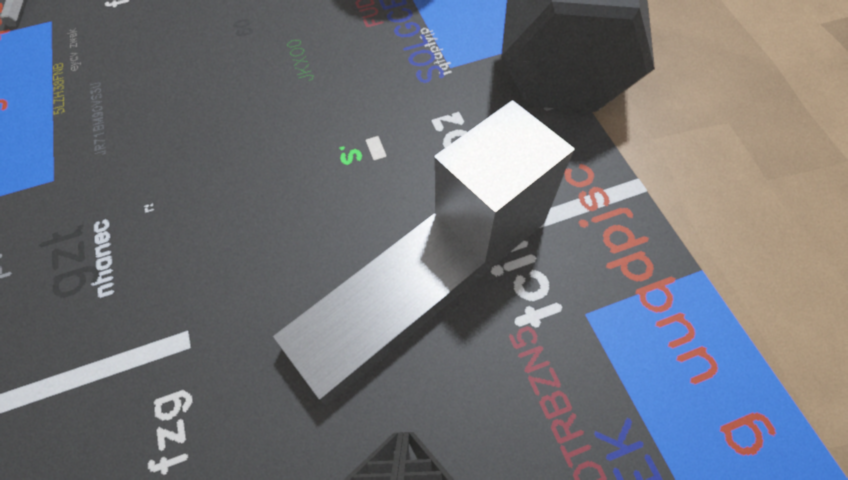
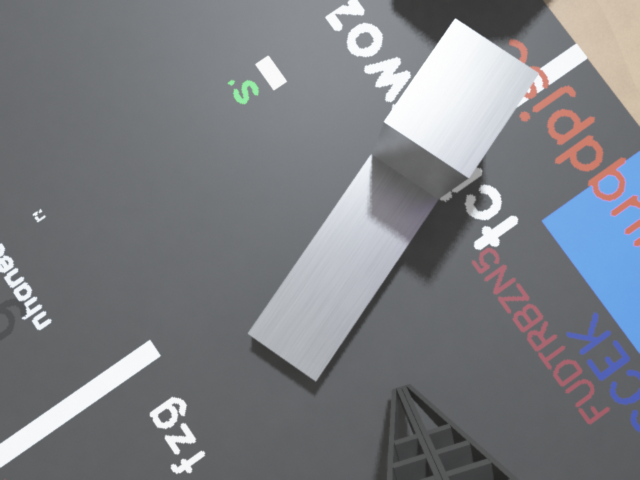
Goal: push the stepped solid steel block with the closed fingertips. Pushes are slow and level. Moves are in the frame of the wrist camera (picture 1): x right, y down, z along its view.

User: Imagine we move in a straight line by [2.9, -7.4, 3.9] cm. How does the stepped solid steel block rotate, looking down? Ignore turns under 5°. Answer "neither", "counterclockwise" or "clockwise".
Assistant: neither
